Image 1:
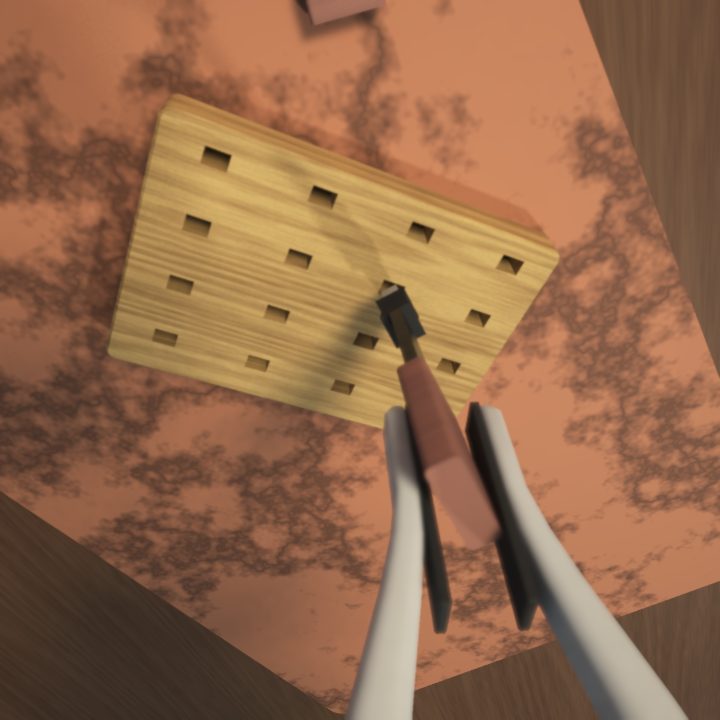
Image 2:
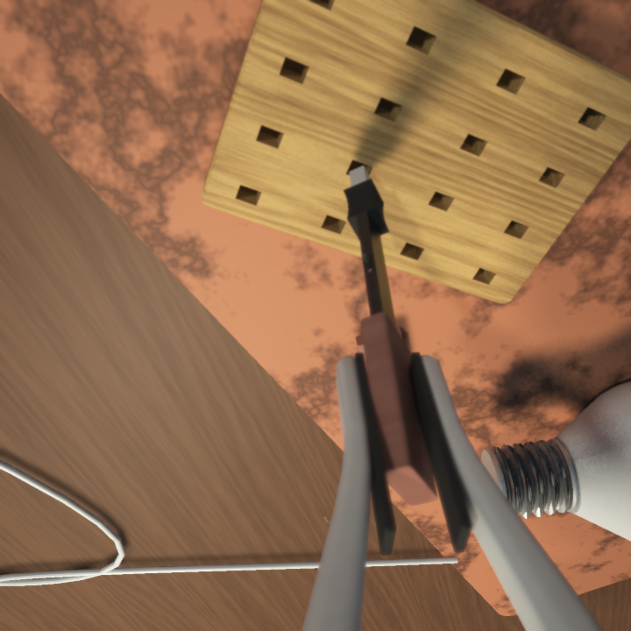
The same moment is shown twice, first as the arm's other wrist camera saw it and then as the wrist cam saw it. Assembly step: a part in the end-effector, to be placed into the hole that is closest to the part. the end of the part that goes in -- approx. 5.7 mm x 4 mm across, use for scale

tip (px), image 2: [360, 176]
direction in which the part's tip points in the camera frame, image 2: [-0.05, -0.76, 0.65]
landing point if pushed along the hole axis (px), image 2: [359, 170]
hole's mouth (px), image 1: [391, 290]
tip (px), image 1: [393, 297]
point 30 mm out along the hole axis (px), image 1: [405, 362]
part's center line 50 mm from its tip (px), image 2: [384, 328]
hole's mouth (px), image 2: [359, 170]
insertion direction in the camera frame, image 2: [-0.06, -0.60, 0.80]
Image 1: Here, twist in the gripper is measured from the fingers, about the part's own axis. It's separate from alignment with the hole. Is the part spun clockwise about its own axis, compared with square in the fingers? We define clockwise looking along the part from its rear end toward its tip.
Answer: no
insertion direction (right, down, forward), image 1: [-0.06, -0.60, 0.80]
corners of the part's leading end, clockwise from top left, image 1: [380, 291], [395, 284], [405, 303], [391, 310]
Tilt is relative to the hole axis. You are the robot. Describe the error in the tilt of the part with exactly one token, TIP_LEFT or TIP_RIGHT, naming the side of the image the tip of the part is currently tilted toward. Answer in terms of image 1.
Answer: TIP_LEFT
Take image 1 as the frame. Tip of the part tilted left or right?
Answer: Left
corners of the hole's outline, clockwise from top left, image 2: [352, 159], [373, 167], [366, 181], [345, 174]
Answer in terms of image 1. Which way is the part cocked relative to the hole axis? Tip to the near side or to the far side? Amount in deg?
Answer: far side, 12°
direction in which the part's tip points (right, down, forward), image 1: [-0.07, -0.42, 0.91]
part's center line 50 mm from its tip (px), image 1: [425, 390]
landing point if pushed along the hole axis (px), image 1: [391, 290]
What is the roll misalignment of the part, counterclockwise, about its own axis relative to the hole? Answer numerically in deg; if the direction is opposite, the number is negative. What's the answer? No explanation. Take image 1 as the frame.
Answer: -41
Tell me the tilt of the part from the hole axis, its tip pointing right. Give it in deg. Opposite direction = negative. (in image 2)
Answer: 4
